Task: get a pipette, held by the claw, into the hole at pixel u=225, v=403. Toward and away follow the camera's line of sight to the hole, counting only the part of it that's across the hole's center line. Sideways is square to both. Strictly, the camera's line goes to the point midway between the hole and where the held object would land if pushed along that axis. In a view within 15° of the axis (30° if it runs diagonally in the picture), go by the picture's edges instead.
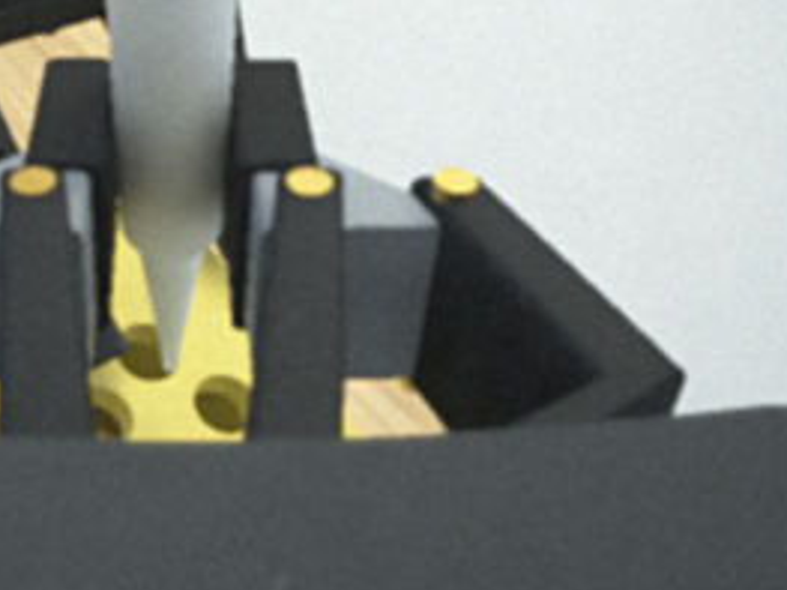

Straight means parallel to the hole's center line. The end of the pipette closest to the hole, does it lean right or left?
It leans right.
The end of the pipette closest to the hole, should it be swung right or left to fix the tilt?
It should be swung left.
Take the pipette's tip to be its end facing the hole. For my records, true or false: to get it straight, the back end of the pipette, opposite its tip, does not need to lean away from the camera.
False
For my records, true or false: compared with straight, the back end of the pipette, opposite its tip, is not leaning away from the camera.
True
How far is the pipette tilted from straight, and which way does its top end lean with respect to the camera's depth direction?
12 degrees, top end toward the camera
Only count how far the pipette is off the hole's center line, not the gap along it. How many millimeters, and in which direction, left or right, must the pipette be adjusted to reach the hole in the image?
12.0 mm, right
